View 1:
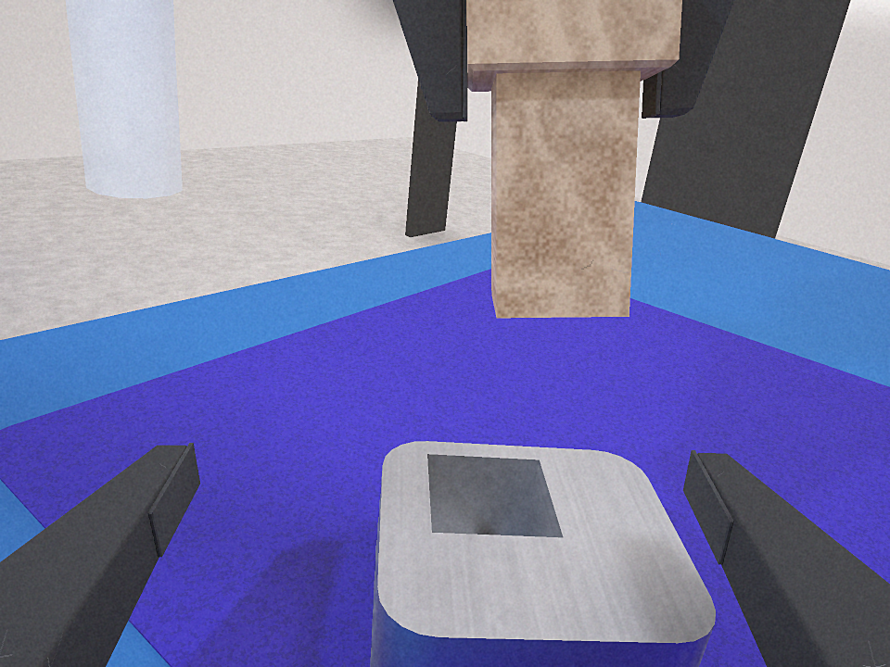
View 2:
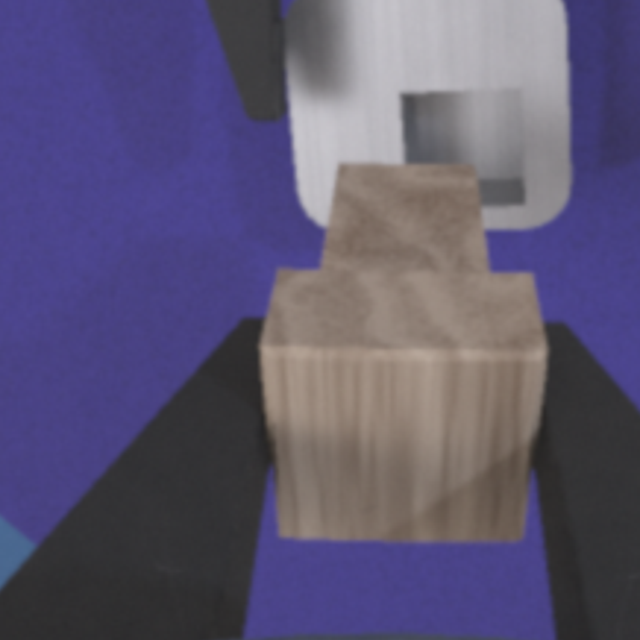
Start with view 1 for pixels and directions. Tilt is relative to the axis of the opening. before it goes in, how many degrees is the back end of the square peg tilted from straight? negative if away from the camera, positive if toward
-9.7°
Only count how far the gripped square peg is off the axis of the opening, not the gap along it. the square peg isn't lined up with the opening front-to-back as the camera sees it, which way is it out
back, away from the camera
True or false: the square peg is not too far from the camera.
False
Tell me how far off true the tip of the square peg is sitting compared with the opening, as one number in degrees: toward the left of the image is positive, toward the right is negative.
-8.9°
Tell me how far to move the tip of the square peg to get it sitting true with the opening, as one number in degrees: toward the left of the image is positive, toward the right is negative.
8.9°
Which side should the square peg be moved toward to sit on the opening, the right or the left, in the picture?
left
